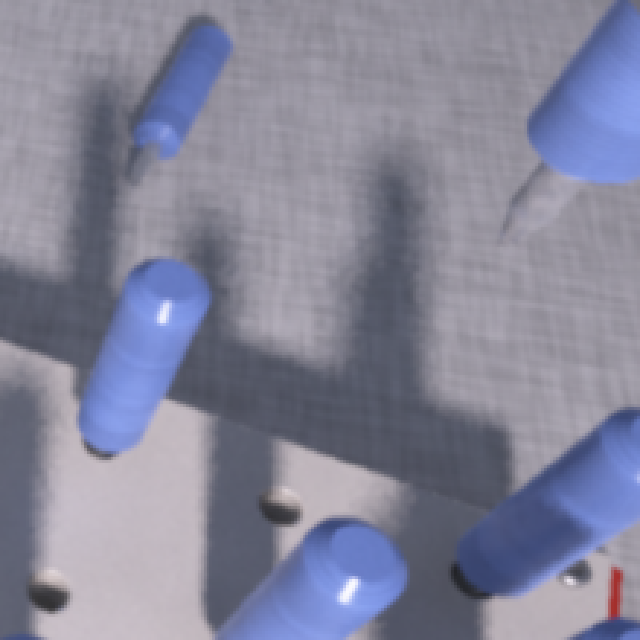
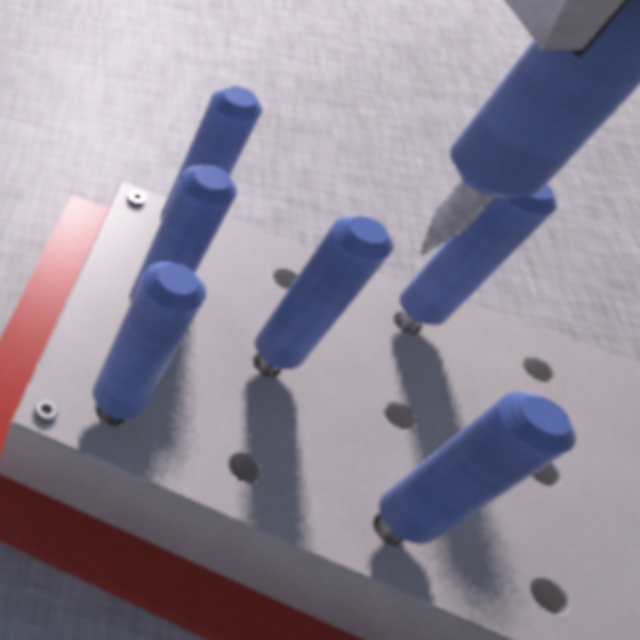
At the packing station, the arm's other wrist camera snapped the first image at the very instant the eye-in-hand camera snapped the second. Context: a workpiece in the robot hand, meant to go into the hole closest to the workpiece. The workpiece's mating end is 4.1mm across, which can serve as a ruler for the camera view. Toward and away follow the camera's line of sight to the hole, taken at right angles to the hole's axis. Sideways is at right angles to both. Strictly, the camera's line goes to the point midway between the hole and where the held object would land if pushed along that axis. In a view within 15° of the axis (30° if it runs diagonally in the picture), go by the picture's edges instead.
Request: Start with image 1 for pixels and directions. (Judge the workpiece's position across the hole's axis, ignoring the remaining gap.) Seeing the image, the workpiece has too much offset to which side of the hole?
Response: The right

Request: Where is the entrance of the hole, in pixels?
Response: (280, 506)

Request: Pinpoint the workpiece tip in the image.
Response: (500, 247)

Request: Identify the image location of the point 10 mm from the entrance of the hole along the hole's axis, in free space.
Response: (303, 477)

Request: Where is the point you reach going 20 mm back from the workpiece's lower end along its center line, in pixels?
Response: (619, 103)

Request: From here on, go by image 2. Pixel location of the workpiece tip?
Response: (422, 253)

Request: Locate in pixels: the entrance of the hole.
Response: (244, 467)

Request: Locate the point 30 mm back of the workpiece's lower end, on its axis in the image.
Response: (584, 62)

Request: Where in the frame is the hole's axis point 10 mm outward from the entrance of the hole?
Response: (265, 443)

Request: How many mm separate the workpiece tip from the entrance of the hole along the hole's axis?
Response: 63 mm

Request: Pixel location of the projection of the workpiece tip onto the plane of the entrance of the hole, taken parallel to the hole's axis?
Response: (240, 467)

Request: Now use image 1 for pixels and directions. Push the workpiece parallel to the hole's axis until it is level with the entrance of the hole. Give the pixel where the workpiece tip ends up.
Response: (285, 506)
